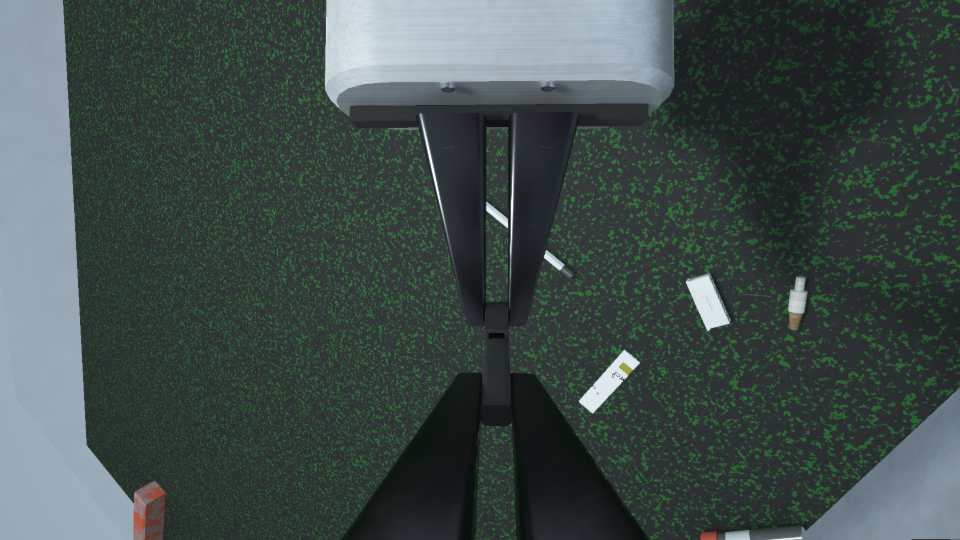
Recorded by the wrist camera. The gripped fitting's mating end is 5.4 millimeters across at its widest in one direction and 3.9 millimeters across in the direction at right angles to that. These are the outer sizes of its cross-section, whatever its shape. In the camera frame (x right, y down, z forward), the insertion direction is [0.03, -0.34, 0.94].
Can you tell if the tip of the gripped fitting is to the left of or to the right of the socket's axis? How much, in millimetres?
0 mm
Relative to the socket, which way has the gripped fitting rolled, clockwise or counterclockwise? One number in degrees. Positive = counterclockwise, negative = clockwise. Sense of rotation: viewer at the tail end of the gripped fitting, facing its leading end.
0
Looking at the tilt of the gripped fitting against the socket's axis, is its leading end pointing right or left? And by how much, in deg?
0°
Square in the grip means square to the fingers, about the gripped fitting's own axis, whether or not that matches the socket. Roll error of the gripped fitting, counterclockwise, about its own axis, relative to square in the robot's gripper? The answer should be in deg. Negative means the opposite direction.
0
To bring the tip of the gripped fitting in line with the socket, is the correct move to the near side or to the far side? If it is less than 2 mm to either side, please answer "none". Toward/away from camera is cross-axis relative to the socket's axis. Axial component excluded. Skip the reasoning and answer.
none
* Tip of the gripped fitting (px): (496, 341)
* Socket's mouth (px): (496, 338)
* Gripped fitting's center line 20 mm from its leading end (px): (496, 373)
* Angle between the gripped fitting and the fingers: 0°
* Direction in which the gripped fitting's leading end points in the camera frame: [0.03, -0.34, 0.94]
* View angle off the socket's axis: 28°
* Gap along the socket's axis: 2 mm
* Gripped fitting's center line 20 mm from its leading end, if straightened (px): (496, 373)
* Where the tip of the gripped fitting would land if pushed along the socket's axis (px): (496, 338)
